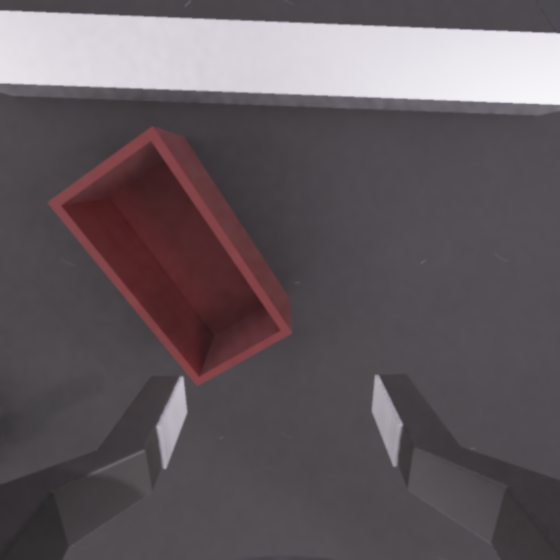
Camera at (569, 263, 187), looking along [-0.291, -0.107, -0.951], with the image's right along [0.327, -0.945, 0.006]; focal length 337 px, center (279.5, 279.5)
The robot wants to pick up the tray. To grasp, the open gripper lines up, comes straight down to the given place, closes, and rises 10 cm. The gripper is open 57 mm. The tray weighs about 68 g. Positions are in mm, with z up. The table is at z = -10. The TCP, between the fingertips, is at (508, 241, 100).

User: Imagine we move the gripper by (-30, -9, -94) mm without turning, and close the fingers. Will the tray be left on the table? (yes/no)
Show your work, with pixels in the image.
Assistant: Open fingertips: (229, 338) and (324, 338)
Their height above the table: 16 mm
Way in: a finger hits the tray at (220, 364).
Answer: yes

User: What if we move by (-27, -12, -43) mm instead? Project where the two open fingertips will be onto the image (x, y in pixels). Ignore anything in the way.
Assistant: (222, 389) and (348, 388)

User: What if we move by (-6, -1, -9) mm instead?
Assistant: (189, 391) and (360, 390)

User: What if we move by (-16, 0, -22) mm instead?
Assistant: (190, 391) and (341, 390)
